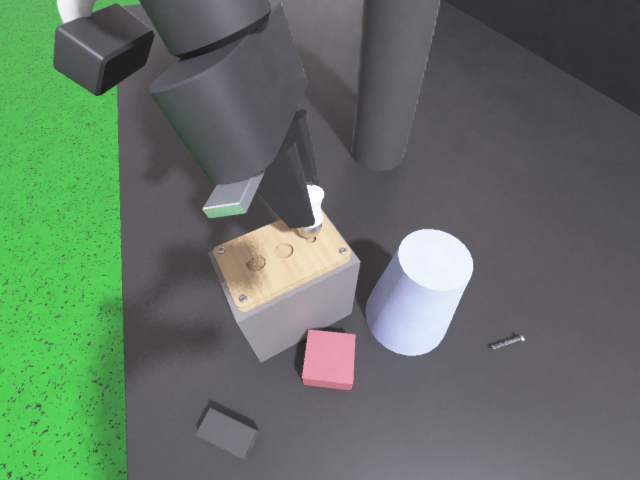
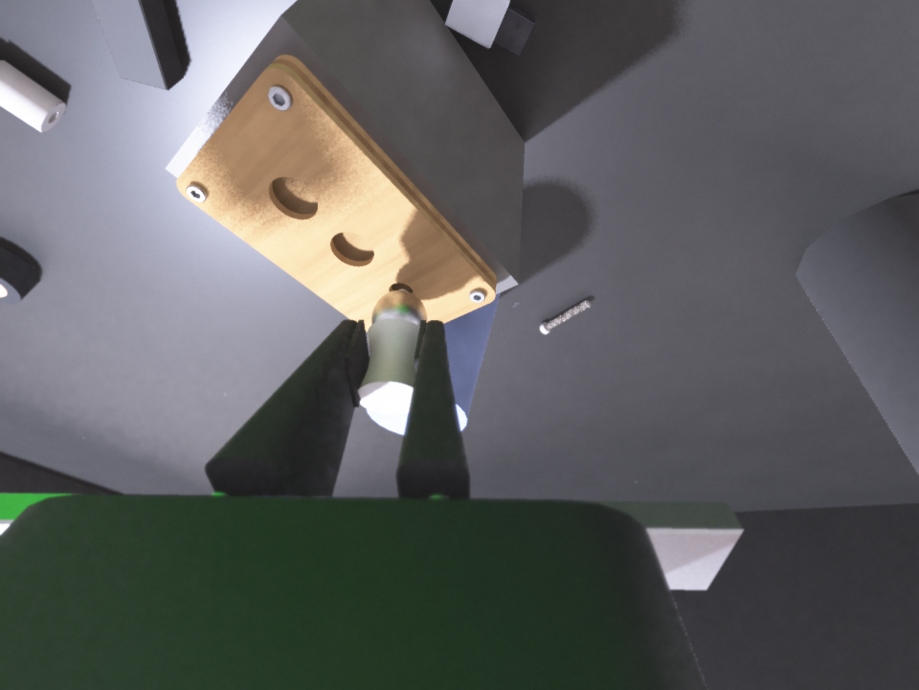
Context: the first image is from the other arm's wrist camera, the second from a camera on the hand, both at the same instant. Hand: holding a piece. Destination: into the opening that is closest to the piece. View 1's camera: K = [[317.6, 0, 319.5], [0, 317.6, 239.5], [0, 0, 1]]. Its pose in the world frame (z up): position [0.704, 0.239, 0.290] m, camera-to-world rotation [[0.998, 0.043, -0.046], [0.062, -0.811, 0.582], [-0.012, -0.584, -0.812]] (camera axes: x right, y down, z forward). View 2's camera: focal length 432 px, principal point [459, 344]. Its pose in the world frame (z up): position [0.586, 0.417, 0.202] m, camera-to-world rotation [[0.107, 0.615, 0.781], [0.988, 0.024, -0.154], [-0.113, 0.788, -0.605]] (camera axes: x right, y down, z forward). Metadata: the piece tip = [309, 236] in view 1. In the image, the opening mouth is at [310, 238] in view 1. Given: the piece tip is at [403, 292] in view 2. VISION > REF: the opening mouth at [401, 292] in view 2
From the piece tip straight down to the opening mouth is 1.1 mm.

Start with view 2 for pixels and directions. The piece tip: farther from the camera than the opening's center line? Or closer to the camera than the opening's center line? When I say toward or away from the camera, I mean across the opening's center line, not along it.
closer
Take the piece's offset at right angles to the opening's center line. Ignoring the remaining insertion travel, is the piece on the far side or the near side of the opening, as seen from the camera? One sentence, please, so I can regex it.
It is on the near side.
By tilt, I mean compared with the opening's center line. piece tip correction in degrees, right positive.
6
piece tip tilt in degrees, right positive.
-6
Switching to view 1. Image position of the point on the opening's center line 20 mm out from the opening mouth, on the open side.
[309, 220]
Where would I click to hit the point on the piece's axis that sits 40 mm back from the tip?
[309, 194]
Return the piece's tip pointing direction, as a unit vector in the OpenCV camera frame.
[-0.02, 0.66, 0.75]
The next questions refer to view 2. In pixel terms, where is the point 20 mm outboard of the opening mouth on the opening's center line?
[388, 338]
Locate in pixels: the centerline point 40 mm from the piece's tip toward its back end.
[389, 398]
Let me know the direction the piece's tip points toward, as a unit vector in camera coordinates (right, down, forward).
[0.01, -0.81, 0.59]
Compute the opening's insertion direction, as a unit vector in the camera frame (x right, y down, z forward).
[0.11, -0.79, 0.60]
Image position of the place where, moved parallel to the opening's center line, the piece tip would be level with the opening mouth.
[403, 290]
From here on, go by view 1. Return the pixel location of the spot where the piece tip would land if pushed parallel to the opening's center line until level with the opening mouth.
[309, 237]
